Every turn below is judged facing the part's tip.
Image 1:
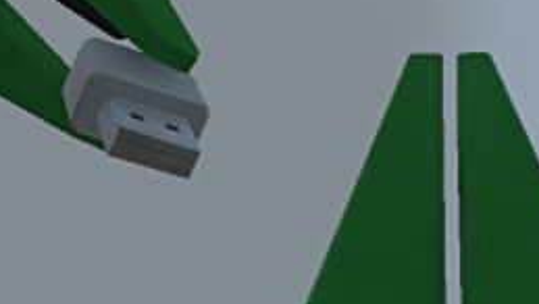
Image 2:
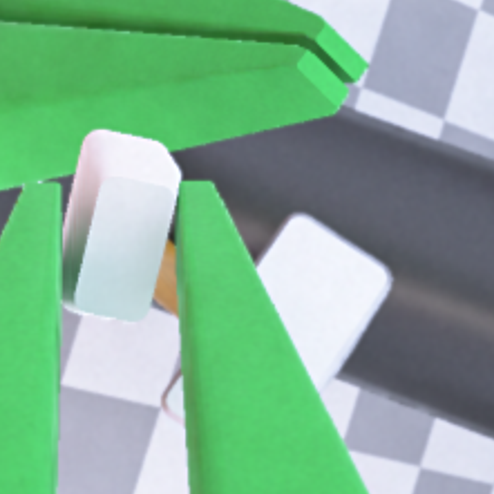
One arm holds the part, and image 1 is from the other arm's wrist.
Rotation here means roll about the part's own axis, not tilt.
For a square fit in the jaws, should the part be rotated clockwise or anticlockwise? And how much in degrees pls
14° clockwise
